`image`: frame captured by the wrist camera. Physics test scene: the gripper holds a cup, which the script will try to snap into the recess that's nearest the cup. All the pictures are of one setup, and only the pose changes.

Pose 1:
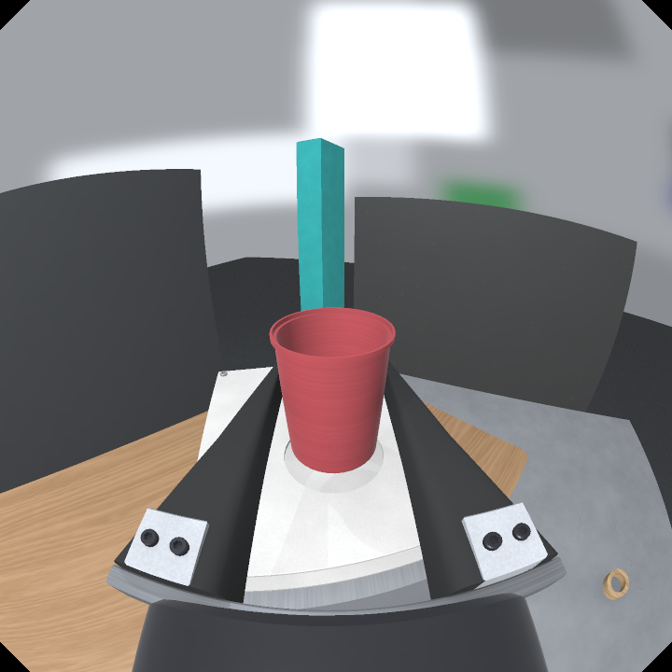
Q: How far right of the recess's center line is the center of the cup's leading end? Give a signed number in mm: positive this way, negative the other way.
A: 0.0
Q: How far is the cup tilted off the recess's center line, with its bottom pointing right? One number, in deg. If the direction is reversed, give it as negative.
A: 0
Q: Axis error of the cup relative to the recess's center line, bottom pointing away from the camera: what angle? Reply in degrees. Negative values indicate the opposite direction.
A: 0
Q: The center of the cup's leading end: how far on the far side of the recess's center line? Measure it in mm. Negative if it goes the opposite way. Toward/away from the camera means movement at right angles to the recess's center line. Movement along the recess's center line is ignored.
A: 0.0
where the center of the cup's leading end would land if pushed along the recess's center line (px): [333, 452]
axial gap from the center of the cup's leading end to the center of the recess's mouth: 10.0 mm

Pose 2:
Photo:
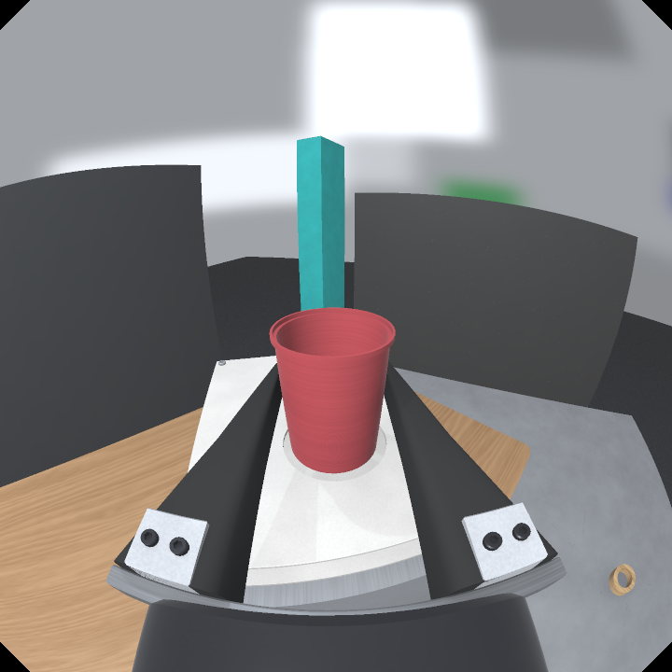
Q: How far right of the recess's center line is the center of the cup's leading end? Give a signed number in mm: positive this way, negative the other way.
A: -0.5
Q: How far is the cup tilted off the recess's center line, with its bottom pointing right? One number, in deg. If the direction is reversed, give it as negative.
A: 0
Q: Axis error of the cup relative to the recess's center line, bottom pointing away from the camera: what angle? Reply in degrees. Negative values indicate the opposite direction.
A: 0
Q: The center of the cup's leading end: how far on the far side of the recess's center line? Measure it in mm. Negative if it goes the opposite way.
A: -0.4
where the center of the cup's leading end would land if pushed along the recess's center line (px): [333, 440]
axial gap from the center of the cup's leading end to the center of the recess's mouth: 0.3 mm

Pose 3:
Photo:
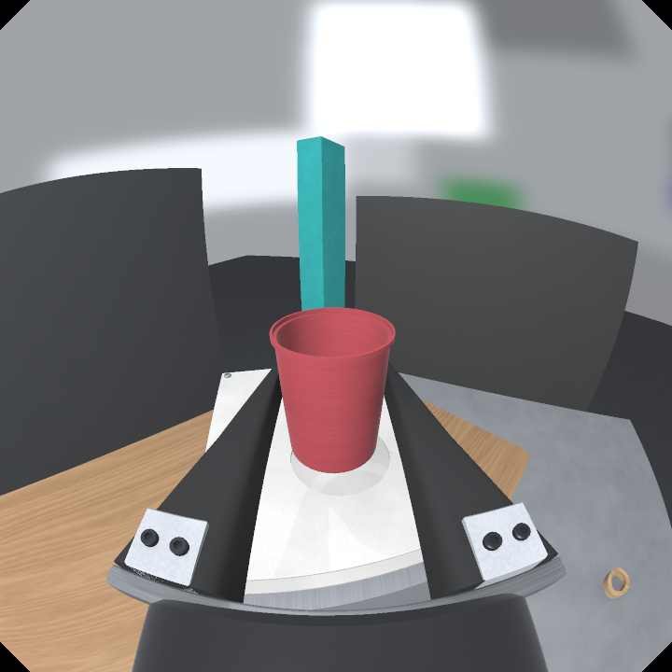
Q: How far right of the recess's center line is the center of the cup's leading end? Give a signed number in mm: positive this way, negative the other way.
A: -3.4
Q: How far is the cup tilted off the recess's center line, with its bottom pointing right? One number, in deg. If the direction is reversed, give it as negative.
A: 0
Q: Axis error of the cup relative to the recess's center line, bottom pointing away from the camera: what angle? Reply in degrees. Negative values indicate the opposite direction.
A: 0
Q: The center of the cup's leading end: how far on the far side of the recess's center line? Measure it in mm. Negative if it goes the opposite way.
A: 0.4
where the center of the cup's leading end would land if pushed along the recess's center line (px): [333, 454]
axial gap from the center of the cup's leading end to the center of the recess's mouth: 11.6 mm

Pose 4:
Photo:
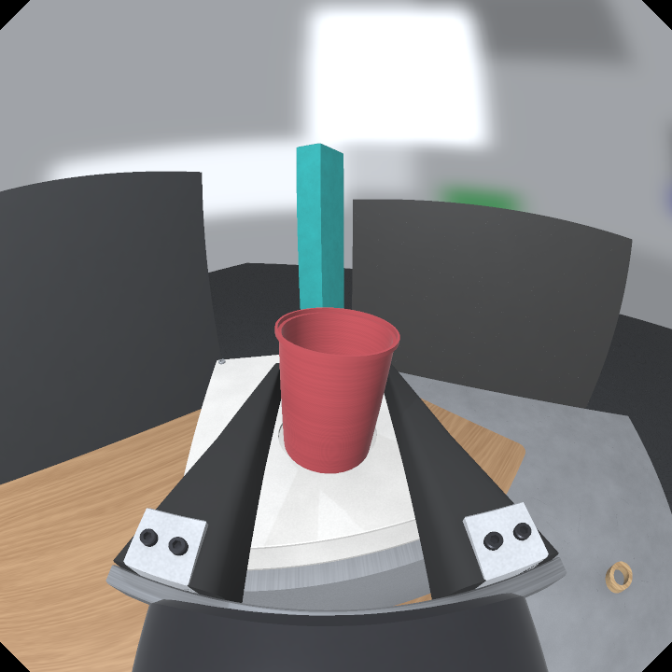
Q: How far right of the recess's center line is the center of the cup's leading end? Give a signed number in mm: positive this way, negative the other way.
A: -0.3
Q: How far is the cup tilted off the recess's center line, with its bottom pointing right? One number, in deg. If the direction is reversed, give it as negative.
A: -5
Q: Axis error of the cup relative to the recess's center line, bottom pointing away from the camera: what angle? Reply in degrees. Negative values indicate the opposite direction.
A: 0
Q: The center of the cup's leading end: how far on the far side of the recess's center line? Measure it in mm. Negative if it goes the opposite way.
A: -9.3
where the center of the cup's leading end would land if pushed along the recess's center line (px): [327, 443]
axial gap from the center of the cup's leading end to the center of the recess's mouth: 2.1 mm

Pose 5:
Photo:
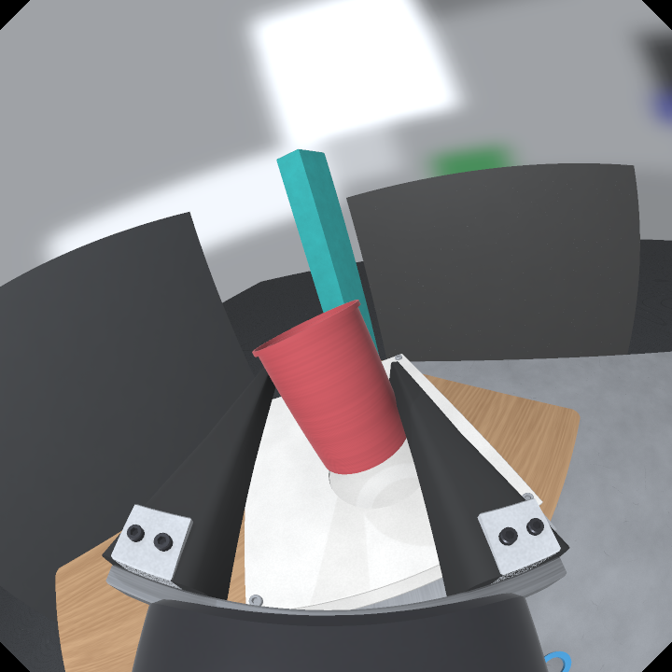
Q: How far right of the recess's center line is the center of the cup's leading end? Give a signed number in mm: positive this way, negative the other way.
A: -3.0
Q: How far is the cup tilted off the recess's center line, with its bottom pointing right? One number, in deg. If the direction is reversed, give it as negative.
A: 9
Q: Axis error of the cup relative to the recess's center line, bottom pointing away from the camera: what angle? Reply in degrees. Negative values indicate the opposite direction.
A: -15
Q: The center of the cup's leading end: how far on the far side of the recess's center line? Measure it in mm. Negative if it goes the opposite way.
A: -0.2
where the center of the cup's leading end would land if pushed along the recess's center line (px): [372, 467]
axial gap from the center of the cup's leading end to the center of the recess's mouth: 19.5 mm
